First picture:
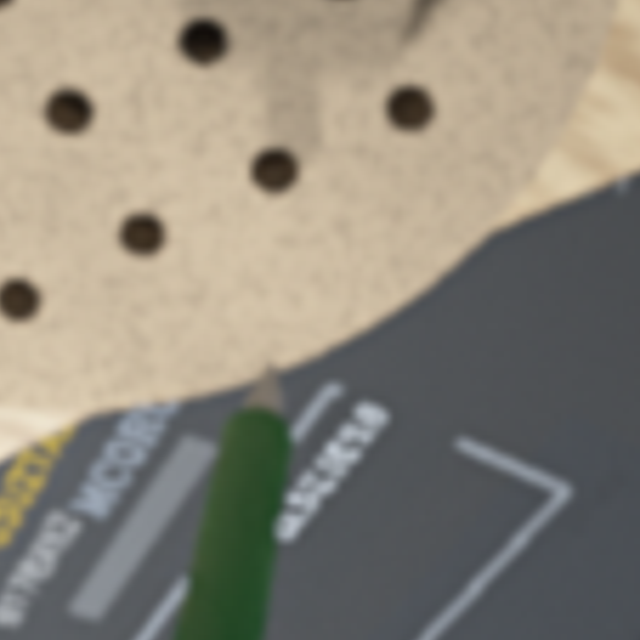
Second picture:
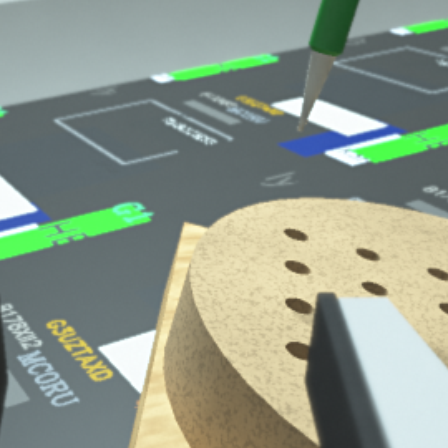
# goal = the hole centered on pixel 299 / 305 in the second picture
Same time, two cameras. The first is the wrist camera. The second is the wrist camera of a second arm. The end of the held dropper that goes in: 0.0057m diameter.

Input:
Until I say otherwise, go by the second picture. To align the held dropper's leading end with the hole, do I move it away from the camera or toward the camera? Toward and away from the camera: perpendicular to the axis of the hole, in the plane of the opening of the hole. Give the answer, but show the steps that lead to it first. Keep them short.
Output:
The second picture: tip at (299, 131), hole at (299, 305)
The first picture: tip at (270, 365), hole at (274, 170)
Let g be the gap along the axis, d the offset away from the second picture's camera, and s the offset to the right in the second picture
s ≈ -14.2 mm
In the second picture it looks 38.0 mm out along the axis: 0.9 g + 0.45 d + 0.02 s = 38.0
In the first picture it looks -3.0 mm across the axis (right is positive): -0.98 d - 0.21 s = -3.0
Solving: g = 39.5 mm, d = 6.1 mm
=> toward
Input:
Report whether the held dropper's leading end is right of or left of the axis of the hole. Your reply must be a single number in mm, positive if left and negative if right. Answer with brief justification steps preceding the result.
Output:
Tip at (299, 131), hole at (299, 305)
Gap along the axis ≈ 39.6 mm
Pushed straight in, it lands at (249, 277)
Its miss has a component of 56.7 px left
Scale that way ≈ 4.01 px/mm
Offset = 56.7 / 4.01 = 14.1 mm
=> 14.1
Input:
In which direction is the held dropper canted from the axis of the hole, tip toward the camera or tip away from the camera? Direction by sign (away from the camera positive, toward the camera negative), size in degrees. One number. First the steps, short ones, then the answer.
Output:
Tip at (299, 131)
20 mm back along its center line: (327, 43)
If it were straight, that would be at (329, 45)
The difference has a component of 2.2 px away from the camera
At about 0.95 px/mm, that's 2.2 / 0.95 = 2.3 mm
Its back end leans asin(2.3 / 20) = 7° that way, so its tip points toward the camera
=> -7
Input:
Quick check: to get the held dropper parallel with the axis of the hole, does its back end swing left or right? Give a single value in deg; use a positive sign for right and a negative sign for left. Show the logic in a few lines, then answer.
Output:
Tip at (299, 131)
20 mm back along its center line: (327, 43)
If it were straight, that would be at (329, 45)
The difference has a component of 3.1 px left
At about 4.53 px/mm, that's 3.1 / 4.53 = 0.7 mm
Its back end leans asin(0.7 / 20) = 2° that way, so its tip points right
=> 2
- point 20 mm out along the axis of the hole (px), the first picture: (278, 204)
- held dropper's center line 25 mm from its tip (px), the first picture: (252, 464)
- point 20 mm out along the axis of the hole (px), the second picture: (326, 234)
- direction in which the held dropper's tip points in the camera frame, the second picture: [-0.23, 0.88, 0.42]
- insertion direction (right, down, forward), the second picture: [-0.23, 0.82, 0.52]
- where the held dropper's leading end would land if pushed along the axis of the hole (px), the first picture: (265, 269)
